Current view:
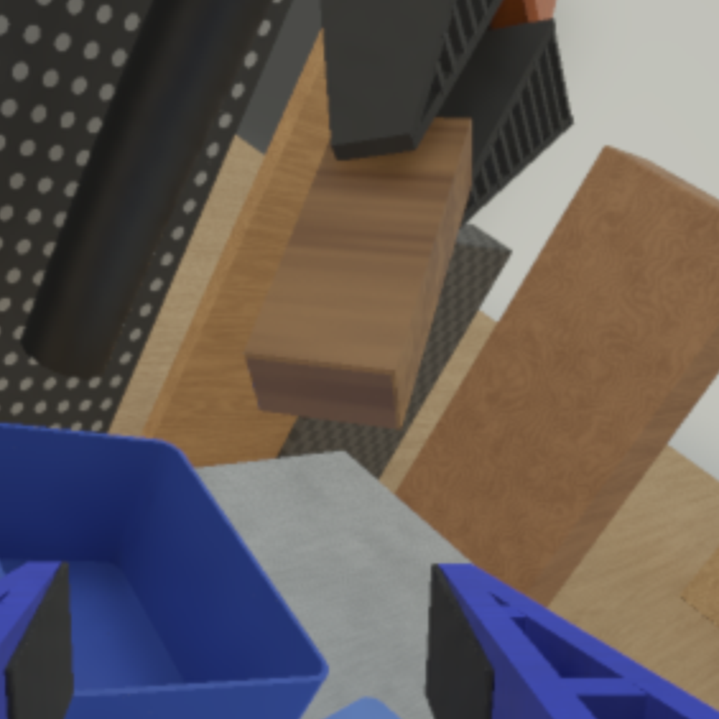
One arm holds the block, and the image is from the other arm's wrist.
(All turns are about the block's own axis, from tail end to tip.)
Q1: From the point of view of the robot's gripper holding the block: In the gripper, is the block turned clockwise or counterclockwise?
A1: Counterclockwise
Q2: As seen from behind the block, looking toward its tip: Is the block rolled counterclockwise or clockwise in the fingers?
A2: Counterclockwise
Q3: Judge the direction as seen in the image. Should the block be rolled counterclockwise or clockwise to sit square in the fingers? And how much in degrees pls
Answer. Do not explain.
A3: 12° counterclockwise
